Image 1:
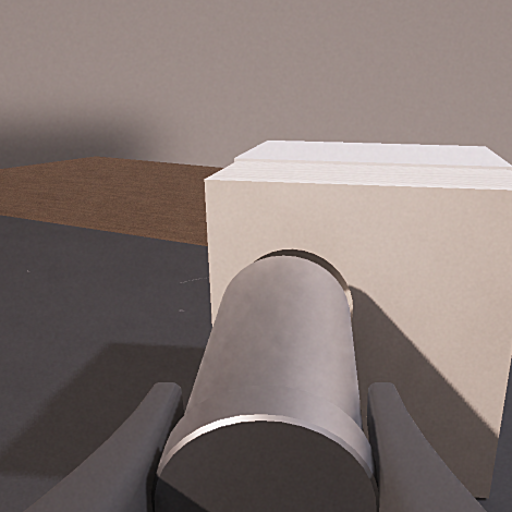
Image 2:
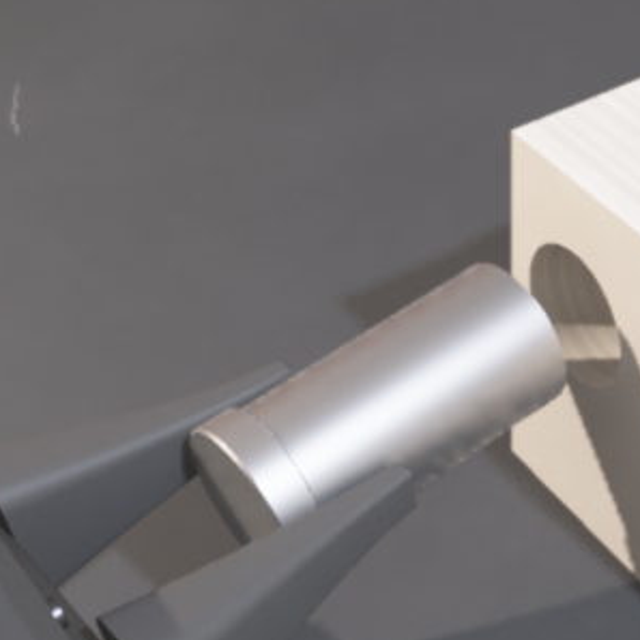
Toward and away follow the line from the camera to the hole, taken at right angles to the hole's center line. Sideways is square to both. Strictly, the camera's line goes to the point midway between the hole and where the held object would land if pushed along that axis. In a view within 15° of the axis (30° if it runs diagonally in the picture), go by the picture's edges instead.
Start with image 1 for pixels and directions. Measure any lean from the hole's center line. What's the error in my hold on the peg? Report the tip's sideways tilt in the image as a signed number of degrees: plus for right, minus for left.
-7°

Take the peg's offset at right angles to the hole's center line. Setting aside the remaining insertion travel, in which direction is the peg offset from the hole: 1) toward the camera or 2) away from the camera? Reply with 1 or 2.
1

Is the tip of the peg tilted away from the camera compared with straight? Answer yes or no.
no

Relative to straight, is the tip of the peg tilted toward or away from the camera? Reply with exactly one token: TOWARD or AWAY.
TOWARD

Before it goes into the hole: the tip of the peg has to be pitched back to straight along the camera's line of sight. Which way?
Away from the lens
